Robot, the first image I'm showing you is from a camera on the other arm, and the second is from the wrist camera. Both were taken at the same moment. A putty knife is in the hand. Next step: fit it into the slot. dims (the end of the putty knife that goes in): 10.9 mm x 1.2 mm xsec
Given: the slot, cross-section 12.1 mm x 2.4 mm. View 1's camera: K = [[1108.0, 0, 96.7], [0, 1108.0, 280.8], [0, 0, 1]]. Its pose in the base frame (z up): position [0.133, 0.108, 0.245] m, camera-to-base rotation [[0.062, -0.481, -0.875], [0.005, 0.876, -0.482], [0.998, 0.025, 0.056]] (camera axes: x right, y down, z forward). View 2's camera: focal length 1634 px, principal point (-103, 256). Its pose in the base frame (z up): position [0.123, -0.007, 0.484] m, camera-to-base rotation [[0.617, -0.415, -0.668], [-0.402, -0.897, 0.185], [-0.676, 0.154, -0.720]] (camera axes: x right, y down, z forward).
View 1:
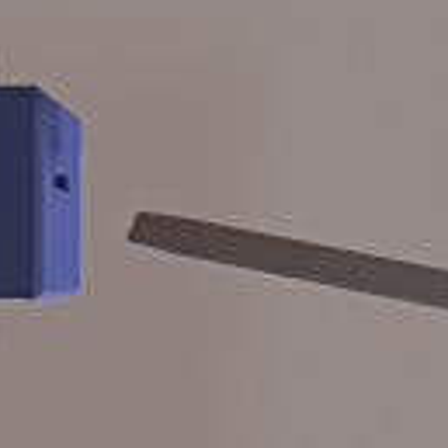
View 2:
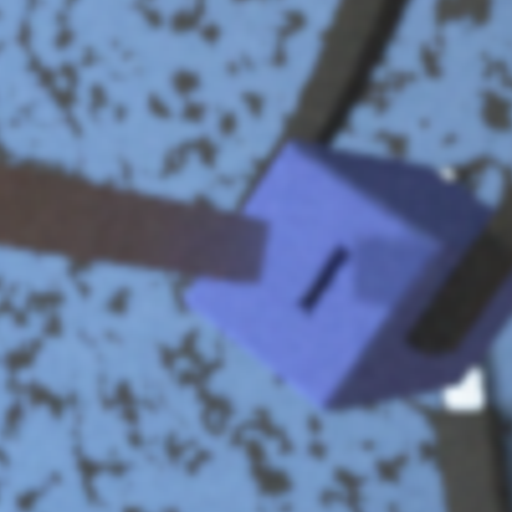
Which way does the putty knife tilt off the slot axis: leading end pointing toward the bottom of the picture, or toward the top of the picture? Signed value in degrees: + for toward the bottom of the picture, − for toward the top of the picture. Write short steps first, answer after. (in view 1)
Leading end at (132, 225)
30 mm back along its center line: (325, 264)
If it were straight, that would be at (330, 225)
The difference has a component of 39.0 px toward the bottom of the picture
At about 6.62 px/mm, that's 39.0 / 6.62 = 5.9 mm
Its back end leans asin(5.9 / 30) = 11° that way, so its leading end points toward the top of the picture
Answer: -11
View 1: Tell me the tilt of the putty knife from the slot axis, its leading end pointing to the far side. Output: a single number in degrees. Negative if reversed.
-1
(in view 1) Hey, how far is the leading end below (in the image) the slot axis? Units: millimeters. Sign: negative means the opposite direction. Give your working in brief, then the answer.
Leading end at (132, 225), slot at (61, 180)
Gap along the axis ≈ 11.2 mm
Pushed straight in, it lands at (61, 225)
Its miss has a component of 45.0 px toward the bottom of the picture
Scale that way ≈ 6.41 px/mm
Offset = 45.0 / 6.41 = 7.0 mm
Answer: 7.0
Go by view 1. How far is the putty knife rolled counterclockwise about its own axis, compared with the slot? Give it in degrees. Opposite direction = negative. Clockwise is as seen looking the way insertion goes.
27
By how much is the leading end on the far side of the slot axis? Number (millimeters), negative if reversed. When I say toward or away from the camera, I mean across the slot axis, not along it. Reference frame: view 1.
-0.5
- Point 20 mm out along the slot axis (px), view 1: (189, 179)
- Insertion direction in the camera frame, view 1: [-0.99, -0.01, 0.16]
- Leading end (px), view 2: (264, 252)
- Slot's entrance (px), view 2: (325, 279)
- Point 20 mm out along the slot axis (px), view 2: (277, 279)
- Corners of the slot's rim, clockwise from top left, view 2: (340, 243), (352, 252), (309, 314), (298, 305)
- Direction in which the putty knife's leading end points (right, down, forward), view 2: [0.71, 0.10, 0.70]
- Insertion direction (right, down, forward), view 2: [0.58, 0.01, 0.82]
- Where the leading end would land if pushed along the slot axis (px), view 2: (291, 253)
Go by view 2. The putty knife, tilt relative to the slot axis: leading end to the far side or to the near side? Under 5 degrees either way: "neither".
Near side
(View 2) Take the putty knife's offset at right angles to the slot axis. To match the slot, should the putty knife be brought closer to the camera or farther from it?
Closer
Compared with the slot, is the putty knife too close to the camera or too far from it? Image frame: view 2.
Too far
